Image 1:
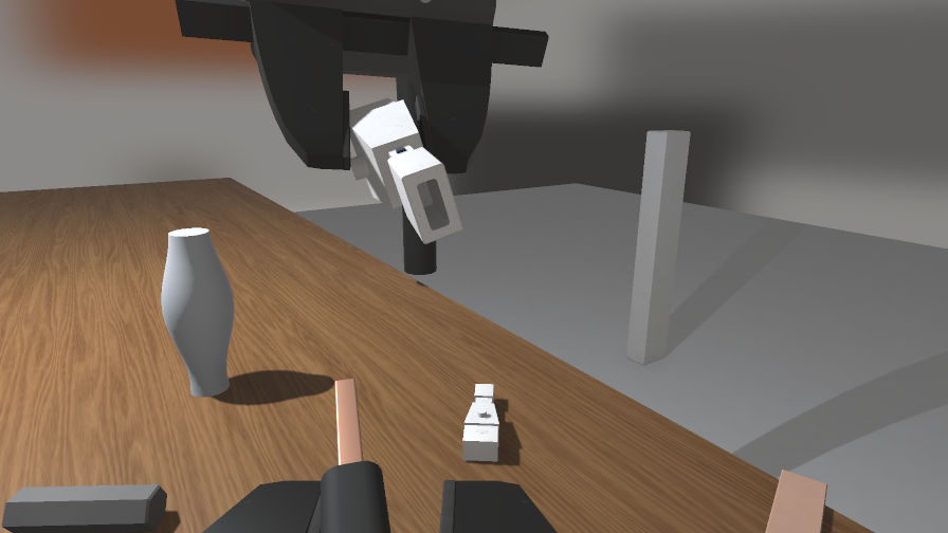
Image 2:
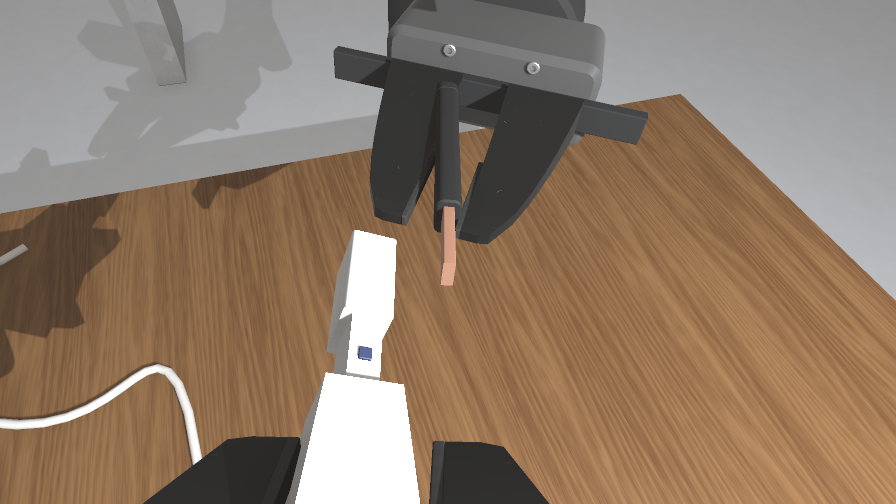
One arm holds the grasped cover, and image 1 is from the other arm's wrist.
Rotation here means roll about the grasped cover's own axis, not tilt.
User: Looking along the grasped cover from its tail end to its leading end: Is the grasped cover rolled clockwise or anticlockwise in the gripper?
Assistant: clockwise
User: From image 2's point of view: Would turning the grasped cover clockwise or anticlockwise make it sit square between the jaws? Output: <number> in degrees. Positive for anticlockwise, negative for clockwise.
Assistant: +21
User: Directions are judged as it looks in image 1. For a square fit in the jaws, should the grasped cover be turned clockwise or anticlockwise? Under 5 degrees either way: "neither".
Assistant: clockwise
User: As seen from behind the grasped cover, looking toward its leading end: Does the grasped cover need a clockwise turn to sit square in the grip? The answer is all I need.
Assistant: no
